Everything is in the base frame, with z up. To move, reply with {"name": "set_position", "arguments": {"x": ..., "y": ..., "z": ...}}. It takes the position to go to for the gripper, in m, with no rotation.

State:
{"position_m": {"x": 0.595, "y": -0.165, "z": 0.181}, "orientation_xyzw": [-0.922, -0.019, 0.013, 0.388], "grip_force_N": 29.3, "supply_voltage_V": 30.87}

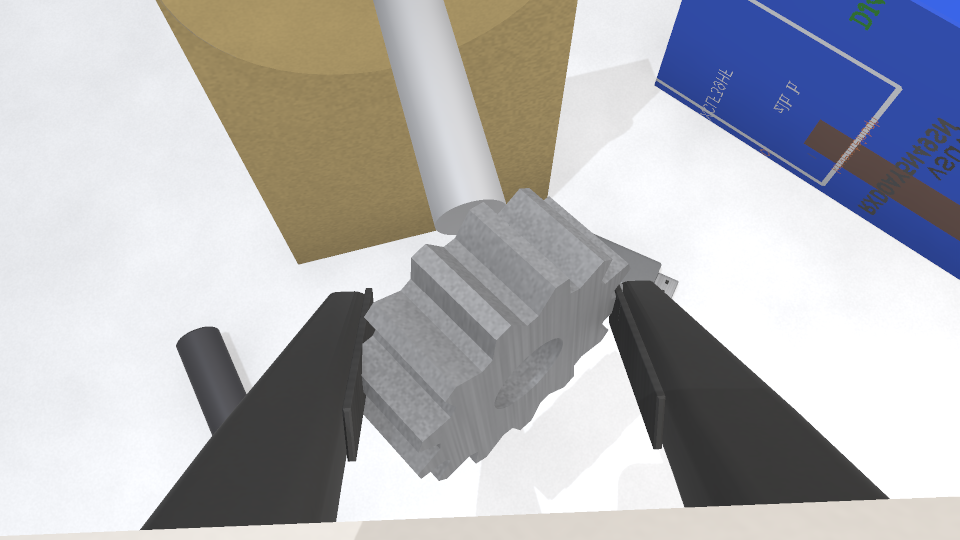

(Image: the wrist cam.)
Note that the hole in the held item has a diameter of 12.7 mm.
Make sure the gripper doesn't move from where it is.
{"name": "set_position", "arguments": {"x": 0.595, "y": -0.165, "z": 0.181}}
